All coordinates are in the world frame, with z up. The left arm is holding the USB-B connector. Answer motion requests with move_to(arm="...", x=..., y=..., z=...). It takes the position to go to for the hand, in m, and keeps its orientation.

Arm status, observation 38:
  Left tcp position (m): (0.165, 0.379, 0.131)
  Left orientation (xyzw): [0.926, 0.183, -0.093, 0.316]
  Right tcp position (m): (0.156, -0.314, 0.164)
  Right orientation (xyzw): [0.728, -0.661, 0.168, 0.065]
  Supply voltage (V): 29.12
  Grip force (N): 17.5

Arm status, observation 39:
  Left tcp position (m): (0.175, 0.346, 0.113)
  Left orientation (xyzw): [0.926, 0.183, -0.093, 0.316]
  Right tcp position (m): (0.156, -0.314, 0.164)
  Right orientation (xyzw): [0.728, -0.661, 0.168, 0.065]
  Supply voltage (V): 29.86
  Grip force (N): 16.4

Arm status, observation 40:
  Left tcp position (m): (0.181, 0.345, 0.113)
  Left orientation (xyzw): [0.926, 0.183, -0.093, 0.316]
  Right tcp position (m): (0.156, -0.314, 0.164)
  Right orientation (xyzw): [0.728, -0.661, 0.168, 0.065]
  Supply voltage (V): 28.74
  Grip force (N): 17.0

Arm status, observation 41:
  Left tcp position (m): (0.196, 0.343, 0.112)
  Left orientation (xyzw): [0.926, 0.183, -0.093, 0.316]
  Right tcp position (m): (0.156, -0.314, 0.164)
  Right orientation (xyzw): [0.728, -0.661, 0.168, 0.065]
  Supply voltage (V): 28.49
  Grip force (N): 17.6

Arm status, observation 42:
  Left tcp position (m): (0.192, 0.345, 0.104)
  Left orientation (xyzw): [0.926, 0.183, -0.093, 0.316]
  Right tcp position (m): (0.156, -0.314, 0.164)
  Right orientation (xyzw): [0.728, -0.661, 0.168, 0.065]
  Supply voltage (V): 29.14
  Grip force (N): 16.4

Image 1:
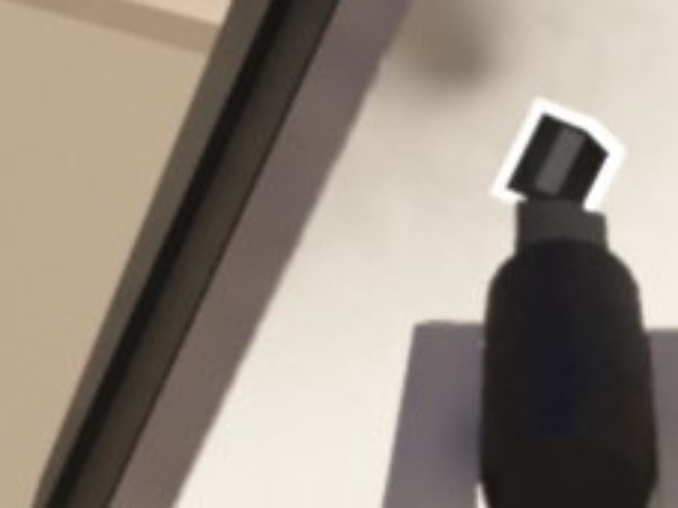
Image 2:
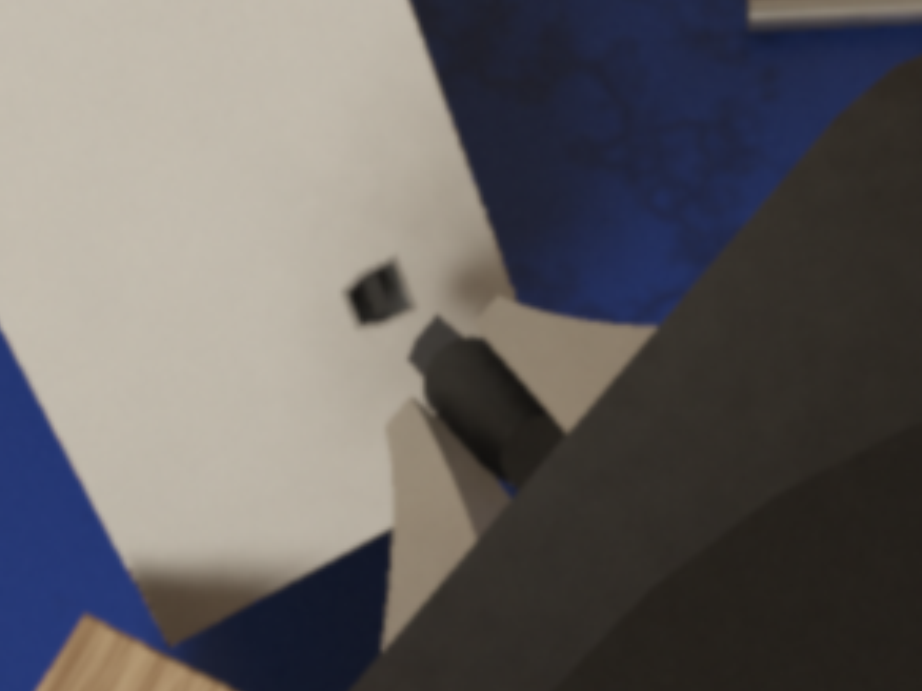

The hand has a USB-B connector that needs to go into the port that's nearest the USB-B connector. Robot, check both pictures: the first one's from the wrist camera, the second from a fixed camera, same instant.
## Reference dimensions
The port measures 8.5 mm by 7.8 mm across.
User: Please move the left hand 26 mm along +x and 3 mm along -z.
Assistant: move_to(arm="left", x=0.218, y=0.345, z=0.101)
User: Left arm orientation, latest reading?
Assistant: [0.926, 0.183, -0.093, 0.316]
